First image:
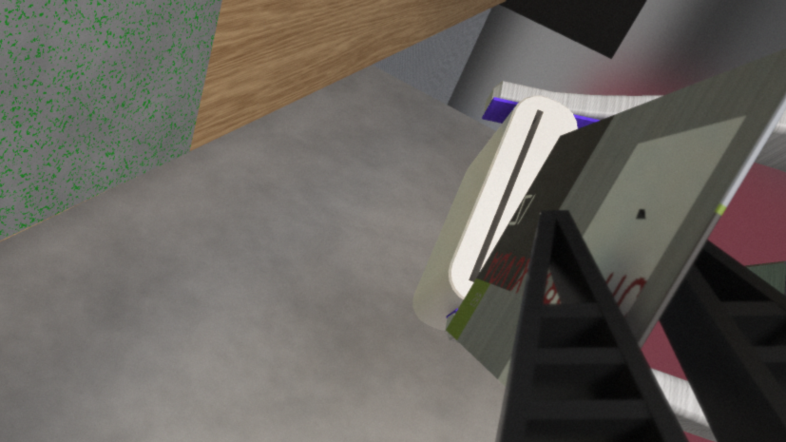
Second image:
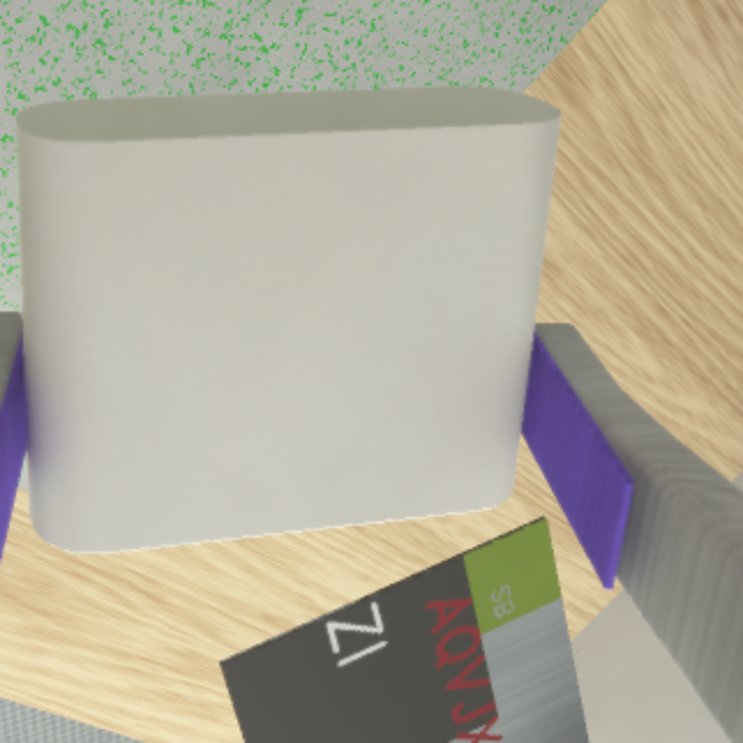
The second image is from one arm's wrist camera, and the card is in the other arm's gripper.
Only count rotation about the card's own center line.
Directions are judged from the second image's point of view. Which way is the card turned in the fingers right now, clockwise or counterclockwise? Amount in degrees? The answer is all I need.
30.5 degrees counterclockwise

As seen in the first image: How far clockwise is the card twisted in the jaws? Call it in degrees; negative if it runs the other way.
30.5

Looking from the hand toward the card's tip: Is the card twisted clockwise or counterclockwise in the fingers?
clockwise
